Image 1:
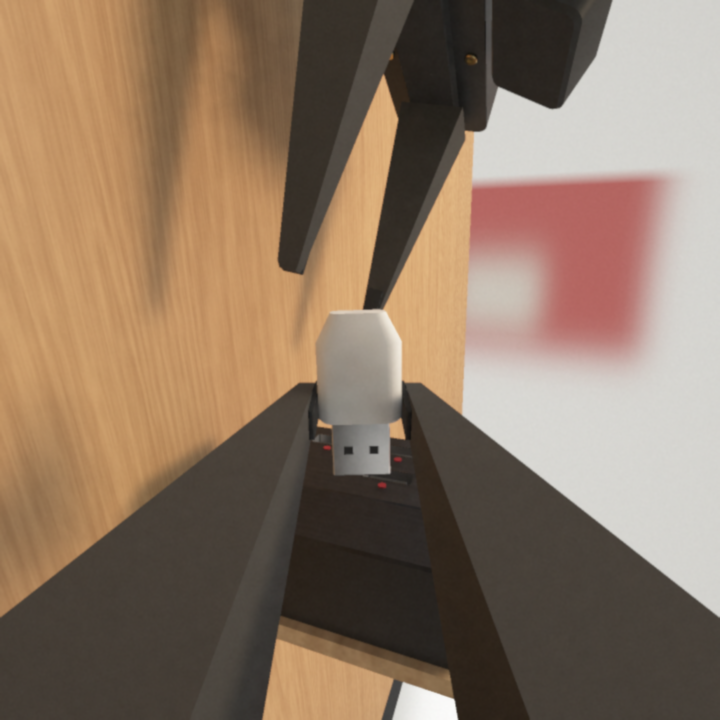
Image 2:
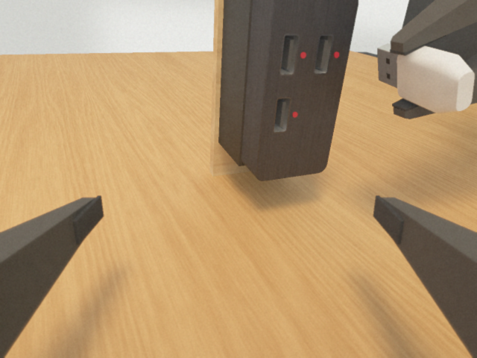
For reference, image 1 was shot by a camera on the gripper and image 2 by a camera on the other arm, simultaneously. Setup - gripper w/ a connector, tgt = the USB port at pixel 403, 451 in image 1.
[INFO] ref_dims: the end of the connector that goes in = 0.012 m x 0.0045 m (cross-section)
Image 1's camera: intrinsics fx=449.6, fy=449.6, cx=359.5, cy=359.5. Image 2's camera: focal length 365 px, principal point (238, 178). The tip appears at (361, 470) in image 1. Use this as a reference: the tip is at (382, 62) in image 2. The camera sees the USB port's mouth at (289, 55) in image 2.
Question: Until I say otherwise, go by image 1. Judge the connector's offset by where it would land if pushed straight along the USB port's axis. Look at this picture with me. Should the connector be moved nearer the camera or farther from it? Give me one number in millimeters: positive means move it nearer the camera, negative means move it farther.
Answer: -29.6 mm
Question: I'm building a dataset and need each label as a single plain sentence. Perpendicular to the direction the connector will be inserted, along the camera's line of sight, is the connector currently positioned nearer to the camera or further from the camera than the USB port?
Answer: It is positioned nearer to the camera.
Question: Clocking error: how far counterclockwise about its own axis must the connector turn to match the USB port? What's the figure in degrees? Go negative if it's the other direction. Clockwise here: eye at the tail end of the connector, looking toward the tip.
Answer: -21
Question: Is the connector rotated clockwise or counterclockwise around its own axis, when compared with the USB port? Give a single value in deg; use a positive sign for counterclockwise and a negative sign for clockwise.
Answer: 21
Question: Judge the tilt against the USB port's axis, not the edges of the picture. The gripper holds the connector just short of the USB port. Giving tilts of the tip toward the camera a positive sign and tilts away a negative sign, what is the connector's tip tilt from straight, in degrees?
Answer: +3°
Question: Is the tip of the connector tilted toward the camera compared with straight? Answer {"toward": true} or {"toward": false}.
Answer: {"toward": true}
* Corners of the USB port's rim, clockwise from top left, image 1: (384, 444), (427, 451), (423, 459), (378, 452)
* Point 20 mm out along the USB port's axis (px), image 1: (404, 385)
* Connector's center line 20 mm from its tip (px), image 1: (359, 381)
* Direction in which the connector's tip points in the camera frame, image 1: [0.03, 0.97, 0.23]
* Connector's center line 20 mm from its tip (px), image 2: (425, 77)
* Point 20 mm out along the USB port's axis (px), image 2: (322, 68)
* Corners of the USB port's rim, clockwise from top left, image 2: (284, 35), (298, 35), (293, 74), (280, 74)
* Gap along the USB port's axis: 10.7 mm
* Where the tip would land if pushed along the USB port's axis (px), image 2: (362, 56)
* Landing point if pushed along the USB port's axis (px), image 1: (362, 513)
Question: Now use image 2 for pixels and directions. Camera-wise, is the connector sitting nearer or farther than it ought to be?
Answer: farther
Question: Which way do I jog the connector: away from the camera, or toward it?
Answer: toward
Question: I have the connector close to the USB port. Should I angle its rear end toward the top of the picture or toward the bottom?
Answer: Top
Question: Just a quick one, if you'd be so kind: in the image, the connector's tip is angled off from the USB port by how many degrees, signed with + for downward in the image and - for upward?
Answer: -2°
